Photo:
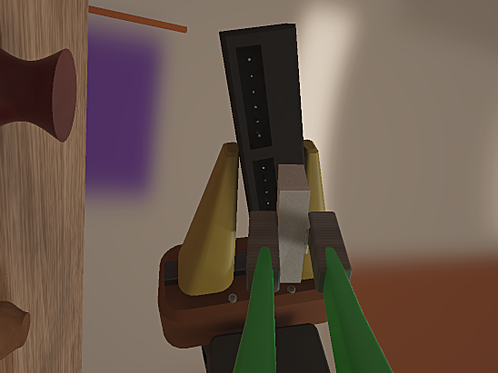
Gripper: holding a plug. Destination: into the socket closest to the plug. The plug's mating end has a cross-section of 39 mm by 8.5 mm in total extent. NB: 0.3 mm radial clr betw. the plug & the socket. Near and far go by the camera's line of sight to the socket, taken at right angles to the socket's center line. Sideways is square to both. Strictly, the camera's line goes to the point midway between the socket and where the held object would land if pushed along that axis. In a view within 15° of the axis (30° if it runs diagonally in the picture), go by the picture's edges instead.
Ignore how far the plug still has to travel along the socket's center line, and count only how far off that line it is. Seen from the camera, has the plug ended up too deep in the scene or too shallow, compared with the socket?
Too shallow

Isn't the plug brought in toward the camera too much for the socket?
Yes

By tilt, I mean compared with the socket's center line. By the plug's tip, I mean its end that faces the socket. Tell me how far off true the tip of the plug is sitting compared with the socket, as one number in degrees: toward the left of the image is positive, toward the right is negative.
-12°

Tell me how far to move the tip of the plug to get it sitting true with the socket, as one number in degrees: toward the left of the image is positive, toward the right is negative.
12°

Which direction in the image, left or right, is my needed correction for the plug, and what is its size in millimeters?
Left, 5.9 mm

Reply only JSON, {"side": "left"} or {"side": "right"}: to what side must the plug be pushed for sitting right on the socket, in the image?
{"side": "left"}

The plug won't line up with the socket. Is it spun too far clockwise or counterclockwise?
It's spun 7° too far clockwise.

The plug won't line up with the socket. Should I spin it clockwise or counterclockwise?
Spin it 7° counterclockwise.

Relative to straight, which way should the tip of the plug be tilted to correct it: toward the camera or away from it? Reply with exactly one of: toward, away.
away

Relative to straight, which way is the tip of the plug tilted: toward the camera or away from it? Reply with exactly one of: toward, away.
toward
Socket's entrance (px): [268, 199]
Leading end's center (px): [288, 209]
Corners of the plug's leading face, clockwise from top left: [278, 163], [303, 164], [296, 247], [274, 247]
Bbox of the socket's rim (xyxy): [252, 157, 282, 237]
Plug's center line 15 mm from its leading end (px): [291, 238]
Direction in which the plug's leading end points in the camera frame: [-0.01, -0.51, 0.86]
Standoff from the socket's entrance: 22.7 mm
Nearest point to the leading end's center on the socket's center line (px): [279, 230]
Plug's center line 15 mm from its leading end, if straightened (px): [299, 234]
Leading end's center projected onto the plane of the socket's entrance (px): [274, 180]
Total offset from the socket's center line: 9.5 mm
